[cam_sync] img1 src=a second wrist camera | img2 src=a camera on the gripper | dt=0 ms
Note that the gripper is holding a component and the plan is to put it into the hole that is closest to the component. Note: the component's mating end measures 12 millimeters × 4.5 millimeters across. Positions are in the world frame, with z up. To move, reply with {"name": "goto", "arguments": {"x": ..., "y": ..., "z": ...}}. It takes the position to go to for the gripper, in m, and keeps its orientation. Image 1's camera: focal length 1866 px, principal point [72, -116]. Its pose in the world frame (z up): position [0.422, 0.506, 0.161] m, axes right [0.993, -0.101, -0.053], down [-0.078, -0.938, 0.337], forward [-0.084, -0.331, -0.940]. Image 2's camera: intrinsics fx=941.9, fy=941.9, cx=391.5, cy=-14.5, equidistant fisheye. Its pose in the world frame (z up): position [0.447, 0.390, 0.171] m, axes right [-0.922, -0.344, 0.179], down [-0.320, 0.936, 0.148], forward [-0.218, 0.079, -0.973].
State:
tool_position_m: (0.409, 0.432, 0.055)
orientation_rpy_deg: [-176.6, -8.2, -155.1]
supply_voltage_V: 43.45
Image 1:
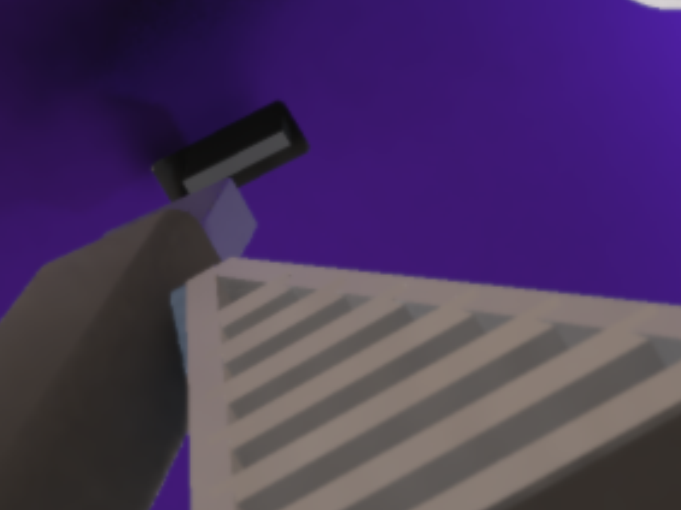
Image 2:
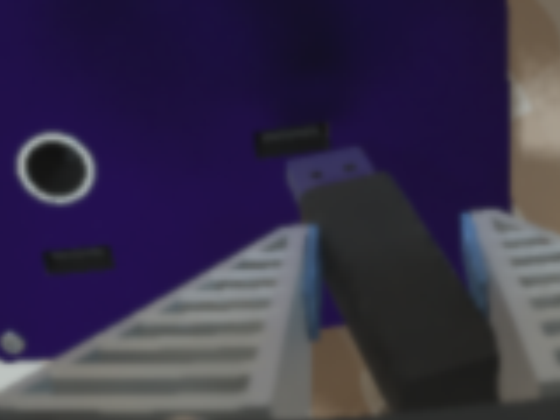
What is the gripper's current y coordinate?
0.432 m
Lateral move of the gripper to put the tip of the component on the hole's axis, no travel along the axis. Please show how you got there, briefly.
Now at (0.409, 0.432, 0.055)
Move by (0.004, 0.002, 0.000)
x: 0.409 + 0.004 = 0.413
y: 0.432 + 0.002 = 0.434
z: 0.055 + 0.000 = 0.055
=> {"name": "goto", "arguments": {"x": 0.413, "y": 0.434, "z": 0.055}}
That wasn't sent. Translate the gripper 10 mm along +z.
{"name": "goto", "arguments": {"x": 0.409, "y": 0.432, "z": 0.065}}
